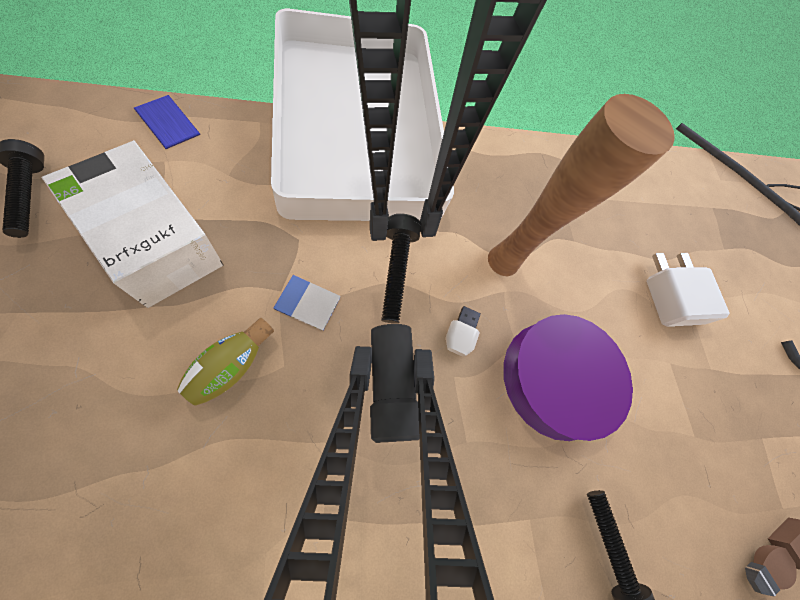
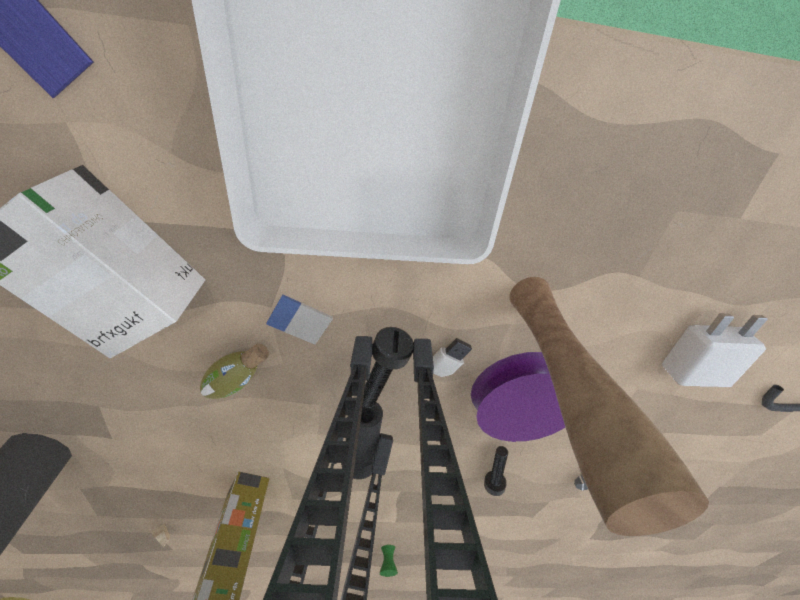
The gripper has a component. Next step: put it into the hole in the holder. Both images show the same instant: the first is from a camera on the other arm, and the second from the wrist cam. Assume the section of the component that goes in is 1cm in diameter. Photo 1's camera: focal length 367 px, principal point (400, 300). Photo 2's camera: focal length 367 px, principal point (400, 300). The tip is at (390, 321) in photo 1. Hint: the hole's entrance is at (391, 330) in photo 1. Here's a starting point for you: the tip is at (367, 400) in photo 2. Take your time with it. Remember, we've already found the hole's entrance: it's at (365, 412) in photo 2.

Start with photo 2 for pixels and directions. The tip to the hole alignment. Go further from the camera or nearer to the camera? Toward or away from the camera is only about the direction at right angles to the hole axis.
Nearer
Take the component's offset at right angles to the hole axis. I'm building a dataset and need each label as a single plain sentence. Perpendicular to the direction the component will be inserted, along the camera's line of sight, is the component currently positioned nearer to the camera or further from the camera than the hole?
It is positioned further from the camera.
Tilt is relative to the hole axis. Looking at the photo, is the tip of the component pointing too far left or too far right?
It's pointing too far left.
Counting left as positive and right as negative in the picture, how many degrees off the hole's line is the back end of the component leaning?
-10°
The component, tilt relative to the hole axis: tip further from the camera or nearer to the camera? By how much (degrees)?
Further, 10 deg
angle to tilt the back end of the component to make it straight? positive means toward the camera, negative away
-10°
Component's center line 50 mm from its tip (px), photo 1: (402, 230)
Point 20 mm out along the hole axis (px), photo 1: (389, 292)
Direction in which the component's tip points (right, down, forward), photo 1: [-0.13, 0.97, -0.22]
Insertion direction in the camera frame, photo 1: [0.06, 0.93, -0.36]
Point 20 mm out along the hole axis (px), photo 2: (368, 388)
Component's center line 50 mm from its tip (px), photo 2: (392, 348)
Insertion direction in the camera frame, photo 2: [-0.13, 0.81, 0.56]
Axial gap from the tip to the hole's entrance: 5.6 mm
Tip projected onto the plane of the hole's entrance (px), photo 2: (366, 406)
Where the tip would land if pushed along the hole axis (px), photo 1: (390, 332)
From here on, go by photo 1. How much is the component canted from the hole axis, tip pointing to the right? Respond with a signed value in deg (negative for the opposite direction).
-11
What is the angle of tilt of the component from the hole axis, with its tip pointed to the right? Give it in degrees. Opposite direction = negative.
-11
